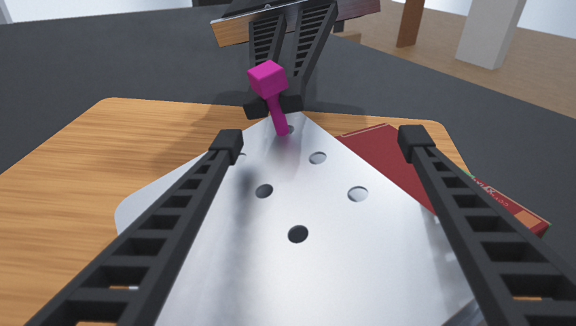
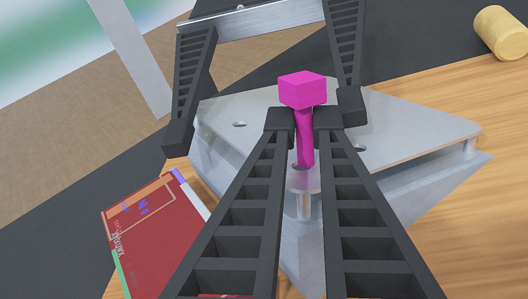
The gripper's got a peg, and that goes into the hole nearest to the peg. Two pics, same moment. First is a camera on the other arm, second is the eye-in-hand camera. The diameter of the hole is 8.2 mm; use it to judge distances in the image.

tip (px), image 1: (282, 132)
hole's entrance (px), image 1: (286, 130)
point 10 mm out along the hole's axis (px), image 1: (281, 114)
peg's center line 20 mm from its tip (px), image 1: (273, 98)
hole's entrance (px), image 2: (301, 165)
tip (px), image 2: (306, 163)
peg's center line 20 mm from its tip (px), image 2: (303, 116)
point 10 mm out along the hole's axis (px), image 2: (301, 142)
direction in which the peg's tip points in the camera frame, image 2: [0.09, 0.90, 0.43]
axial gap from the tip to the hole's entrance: 0.3 mm
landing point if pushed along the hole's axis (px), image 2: (306, 164)
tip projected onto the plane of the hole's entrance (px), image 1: (283, 132)

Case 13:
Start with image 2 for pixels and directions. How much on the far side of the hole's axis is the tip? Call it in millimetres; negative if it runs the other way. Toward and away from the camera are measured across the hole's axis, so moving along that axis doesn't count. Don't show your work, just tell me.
+1.2

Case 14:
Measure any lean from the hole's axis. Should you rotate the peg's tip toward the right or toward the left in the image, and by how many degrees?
Toward the left, 2°

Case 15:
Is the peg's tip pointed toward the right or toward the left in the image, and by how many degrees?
Toward the right, 2°

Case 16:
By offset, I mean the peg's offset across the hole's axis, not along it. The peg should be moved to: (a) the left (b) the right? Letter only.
a

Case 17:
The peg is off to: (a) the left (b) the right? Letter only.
b
